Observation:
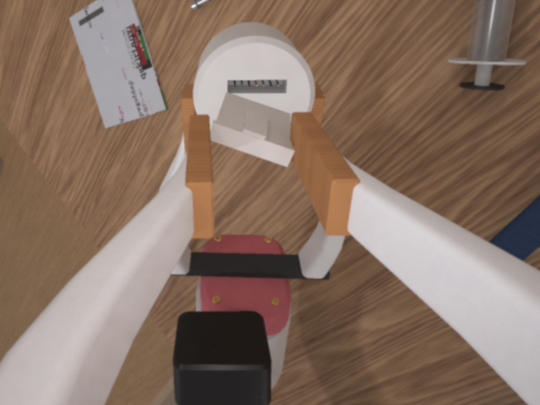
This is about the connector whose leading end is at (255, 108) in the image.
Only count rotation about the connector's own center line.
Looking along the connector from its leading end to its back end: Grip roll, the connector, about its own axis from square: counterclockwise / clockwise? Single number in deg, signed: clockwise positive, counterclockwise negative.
-17
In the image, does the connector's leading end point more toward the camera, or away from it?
Away
